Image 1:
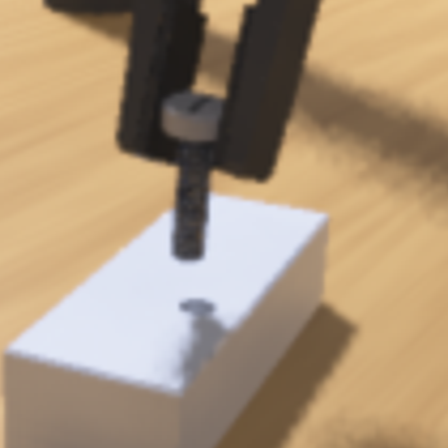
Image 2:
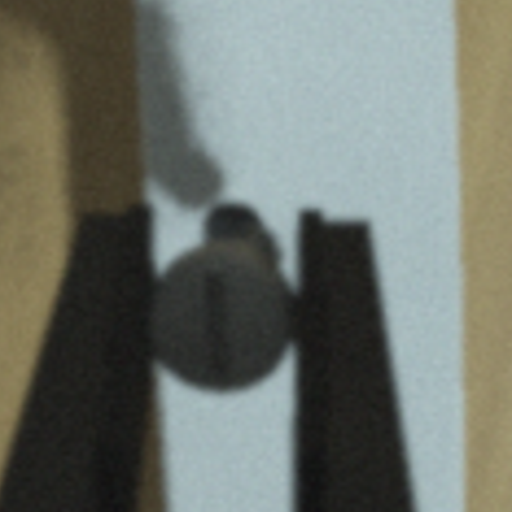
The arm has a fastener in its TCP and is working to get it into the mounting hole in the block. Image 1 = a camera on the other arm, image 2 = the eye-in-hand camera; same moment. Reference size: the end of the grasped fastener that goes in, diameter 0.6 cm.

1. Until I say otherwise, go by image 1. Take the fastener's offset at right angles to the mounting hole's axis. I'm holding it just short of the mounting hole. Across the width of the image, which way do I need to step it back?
To the right.
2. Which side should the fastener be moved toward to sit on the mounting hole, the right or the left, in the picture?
right
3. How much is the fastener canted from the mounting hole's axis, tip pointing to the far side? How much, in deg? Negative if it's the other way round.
5
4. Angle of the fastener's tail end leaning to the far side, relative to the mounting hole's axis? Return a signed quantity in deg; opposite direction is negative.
-5
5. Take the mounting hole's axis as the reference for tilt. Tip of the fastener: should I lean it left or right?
Right.
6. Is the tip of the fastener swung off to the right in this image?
No.
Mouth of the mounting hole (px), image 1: (197, 306)
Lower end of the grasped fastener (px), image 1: (187, 254)
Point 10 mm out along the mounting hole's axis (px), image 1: (200, 252)
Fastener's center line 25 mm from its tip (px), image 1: (198, 116)
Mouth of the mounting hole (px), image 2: (232, 232)
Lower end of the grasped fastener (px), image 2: (253, 254)
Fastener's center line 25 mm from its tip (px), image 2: (221, 317)
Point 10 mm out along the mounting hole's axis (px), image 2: (229, 258)
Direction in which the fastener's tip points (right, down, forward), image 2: [0.09, -0.01, 1.00]
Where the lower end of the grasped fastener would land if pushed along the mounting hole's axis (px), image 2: (255, 229)
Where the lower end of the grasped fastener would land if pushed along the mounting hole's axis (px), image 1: (185, 304)
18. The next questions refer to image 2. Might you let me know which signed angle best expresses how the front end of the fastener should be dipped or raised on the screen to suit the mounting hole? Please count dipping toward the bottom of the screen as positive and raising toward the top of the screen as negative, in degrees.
-4°
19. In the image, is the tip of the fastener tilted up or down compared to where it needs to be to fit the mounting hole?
down
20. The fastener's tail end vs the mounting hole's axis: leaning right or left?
Left
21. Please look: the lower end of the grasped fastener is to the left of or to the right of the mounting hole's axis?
Right
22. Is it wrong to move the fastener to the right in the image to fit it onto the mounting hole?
Yes
